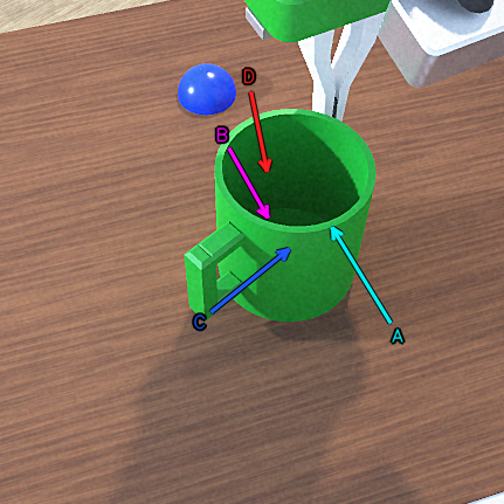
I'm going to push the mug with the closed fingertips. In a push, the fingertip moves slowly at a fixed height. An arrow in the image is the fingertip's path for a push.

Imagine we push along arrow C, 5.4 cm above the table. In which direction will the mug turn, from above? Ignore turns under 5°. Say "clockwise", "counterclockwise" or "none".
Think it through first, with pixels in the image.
The push goes from (212, 311) to (288, 250).
In the image, it goes mostly right.
The center of mass is at (281, 231). Projected to the push's height, it's at (283, 209).
The push's line passes below the center of mass.
Pushing right, below the center of mass, turns it counterclockwise.
Answer: counterclockwise
